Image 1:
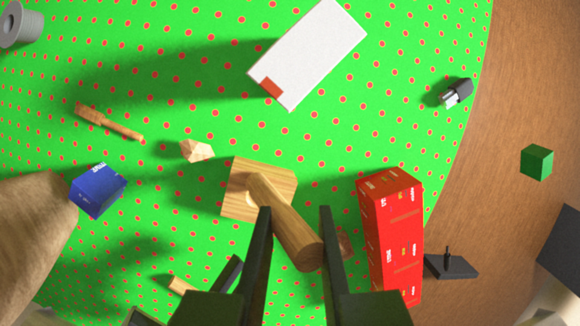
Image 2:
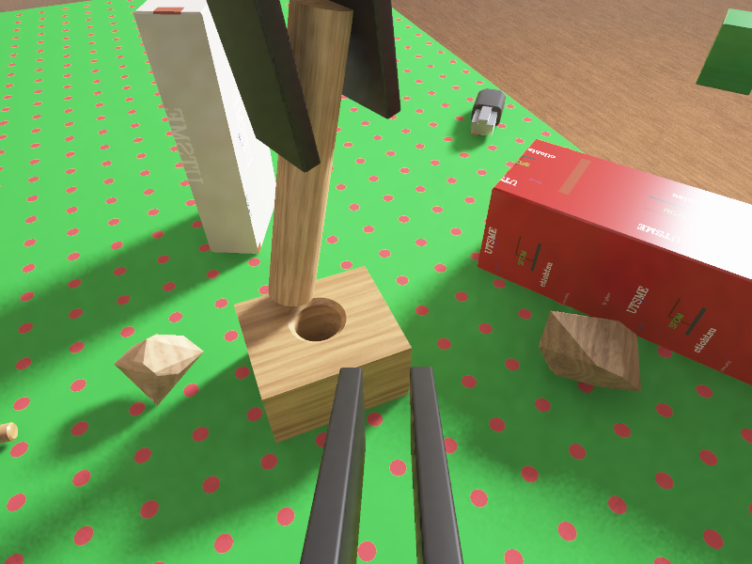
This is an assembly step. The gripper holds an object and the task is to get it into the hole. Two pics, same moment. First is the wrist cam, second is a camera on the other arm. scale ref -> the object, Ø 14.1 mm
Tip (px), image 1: (256, 182)
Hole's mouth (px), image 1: (259, 196)
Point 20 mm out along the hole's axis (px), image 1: (259, 211)
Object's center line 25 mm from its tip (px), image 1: (267, 198)
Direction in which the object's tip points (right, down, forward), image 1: [-0.36, -0.28, 0.89]
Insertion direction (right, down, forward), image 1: [-0.12, -0.30, 0.95]
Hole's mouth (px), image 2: (317, 319)
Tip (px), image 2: (291, 291)
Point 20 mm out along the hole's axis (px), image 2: (310, 272)
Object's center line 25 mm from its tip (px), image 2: (298, 222)
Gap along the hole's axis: 3.6 mm
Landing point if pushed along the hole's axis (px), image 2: (292, 299)
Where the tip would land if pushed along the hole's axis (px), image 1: (256, 180)

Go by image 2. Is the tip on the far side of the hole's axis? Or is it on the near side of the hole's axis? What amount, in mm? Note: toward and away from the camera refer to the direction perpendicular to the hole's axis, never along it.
9.6 mm to the far side

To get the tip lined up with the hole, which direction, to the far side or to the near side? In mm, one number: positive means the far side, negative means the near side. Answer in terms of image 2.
-9.6

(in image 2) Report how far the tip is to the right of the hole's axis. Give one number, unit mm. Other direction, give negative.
-6.4

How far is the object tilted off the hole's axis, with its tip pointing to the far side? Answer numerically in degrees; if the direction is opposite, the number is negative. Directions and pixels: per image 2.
-7

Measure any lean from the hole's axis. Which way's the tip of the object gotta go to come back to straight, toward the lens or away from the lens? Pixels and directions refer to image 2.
Away

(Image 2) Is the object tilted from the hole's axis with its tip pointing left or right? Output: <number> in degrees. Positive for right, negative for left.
-13

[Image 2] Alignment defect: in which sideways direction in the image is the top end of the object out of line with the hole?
Right

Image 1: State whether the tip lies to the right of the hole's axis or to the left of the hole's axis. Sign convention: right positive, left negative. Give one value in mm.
-1.8

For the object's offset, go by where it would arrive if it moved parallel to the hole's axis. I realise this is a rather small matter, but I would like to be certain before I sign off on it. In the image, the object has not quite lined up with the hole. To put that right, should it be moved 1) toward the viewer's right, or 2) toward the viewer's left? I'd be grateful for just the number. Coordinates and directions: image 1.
1

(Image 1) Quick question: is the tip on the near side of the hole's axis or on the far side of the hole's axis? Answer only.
Near side

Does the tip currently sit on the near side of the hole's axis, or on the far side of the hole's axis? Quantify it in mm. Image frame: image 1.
11.4 mm to the near side

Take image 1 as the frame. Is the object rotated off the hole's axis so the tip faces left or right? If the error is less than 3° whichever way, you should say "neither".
Left
